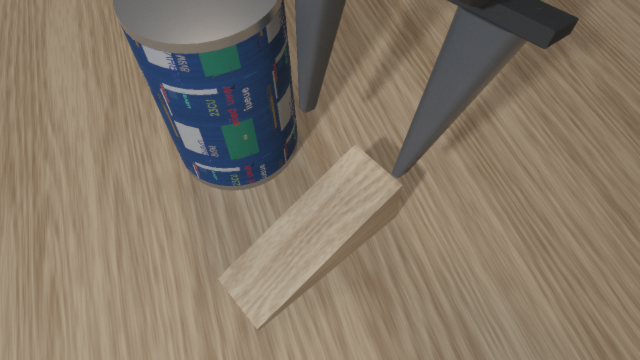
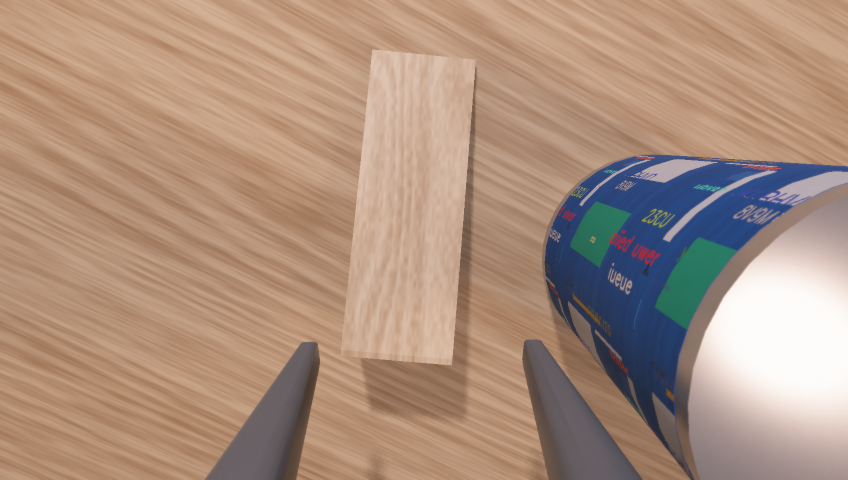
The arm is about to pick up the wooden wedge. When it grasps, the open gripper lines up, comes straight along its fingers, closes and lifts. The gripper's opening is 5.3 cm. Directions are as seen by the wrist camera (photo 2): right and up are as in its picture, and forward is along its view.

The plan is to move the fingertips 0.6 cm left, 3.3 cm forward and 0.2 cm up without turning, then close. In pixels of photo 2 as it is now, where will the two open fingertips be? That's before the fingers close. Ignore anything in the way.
[321, 326] and [487, 325]

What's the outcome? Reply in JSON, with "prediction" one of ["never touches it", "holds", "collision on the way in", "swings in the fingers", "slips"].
{"prediction": "holds"}

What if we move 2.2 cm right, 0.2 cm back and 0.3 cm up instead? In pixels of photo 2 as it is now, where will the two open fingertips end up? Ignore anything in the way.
[401, 341] and [608, 339]

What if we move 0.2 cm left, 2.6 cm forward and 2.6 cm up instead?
[329, 250] and [501, 249]

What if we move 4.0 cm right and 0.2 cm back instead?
[472, 354] and [678, 351]

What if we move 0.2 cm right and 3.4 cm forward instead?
[344, 330] and [508, 329]

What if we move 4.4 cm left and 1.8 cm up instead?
[150, 282] and [355, 280]

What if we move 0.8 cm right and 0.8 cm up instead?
[348, 322] and [552, 320]

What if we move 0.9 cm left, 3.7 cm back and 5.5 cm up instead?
[232, 103] and [510, 101]

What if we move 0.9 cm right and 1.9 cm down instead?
[353, 427] and [556, 425]
